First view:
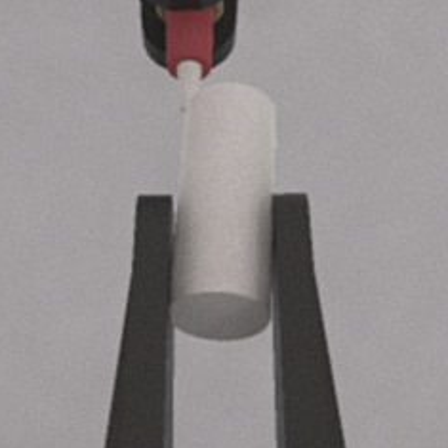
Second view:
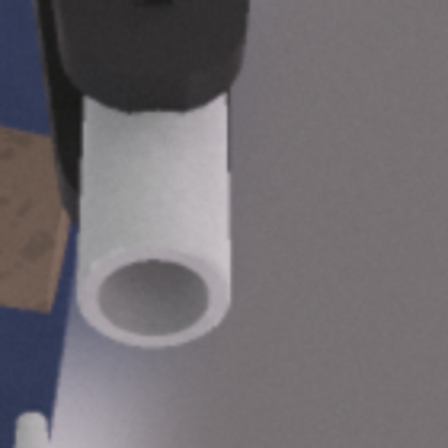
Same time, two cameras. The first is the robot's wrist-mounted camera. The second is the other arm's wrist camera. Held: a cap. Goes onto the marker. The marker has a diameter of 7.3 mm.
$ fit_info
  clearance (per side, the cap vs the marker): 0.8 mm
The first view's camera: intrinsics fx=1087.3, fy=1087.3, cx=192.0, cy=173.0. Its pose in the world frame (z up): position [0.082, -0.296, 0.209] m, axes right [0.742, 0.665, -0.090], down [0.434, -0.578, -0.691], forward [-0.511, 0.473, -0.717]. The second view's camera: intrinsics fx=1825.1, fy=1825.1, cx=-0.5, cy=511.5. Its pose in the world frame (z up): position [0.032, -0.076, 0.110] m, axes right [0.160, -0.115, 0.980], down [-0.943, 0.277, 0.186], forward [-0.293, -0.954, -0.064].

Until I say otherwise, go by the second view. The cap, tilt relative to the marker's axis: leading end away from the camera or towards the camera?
Towards
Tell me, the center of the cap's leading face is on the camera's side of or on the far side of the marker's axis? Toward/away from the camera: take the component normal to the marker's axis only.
Camera's side
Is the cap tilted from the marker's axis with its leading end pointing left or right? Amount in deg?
3.6° left
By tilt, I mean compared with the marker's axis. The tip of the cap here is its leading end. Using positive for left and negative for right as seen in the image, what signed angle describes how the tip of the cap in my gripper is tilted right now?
3.6°
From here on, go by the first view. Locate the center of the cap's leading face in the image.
[230, 110]
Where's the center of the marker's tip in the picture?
[188, 109]
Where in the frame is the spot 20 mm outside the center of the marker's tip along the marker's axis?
[187, 229]
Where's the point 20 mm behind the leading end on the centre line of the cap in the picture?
[223, 236]
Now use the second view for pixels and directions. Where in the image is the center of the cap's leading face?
[153, 298]
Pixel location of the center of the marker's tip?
[31, 420]
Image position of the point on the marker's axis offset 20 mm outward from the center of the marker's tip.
[27, 228]
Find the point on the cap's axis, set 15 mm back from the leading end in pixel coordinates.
[154, 165]
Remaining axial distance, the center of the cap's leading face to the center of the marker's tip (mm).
7.2 mm
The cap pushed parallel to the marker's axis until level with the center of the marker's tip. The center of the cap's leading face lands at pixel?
[158, 372]
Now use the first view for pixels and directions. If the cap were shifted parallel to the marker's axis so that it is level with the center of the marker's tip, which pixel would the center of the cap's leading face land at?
[230, 68]
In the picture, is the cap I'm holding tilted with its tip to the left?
No
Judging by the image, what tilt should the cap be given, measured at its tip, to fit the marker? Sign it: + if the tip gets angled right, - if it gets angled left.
-3.3°
